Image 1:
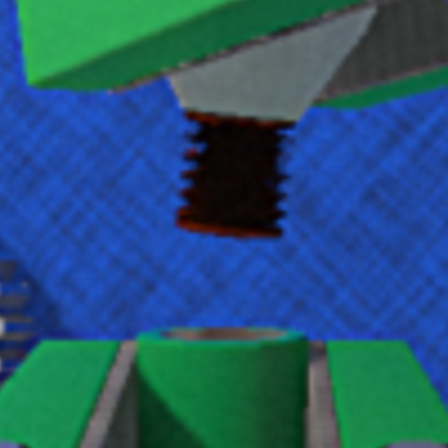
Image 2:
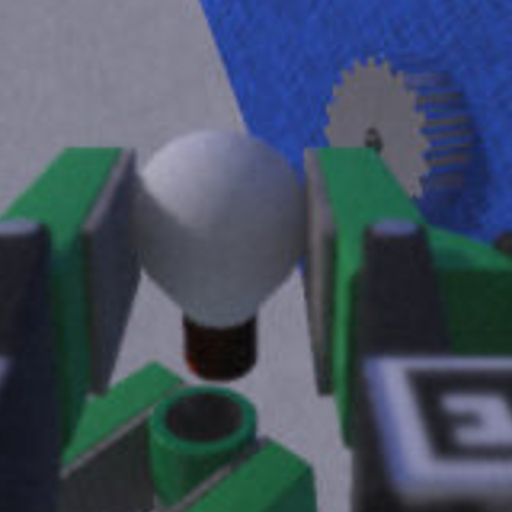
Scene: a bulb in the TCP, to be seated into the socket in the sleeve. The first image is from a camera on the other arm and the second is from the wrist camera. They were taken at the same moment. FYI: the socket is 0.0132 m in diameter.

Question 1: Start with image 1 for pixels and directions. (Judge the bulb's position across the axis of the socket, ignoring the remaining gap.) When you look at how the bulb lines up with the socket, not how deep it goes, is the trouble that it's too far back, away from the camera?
Yes

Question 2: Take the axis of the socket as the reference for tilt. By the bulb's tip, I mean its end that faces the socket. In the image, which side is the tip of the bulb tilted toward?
Left

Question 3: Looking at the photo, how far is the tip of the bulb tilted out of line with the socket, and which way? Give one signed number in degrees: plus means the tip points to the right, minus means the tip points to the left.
-5.9°

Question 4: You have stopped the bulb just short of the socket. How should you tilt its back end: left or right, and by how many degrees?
Left, 5.9°

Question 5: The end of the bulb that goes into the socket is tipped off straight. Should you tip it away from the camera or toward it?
toward

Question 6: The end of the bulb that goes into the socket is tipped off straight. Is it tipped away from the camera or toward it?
away

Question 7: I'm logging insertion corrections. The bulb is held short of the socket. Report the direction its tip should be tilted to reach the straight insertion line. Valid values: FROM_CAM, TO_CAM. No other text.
TO_CAM

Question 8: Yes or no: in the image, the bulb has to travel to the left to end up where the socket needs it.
Yes

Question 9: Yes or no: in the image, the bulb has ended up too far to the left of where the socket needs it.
No
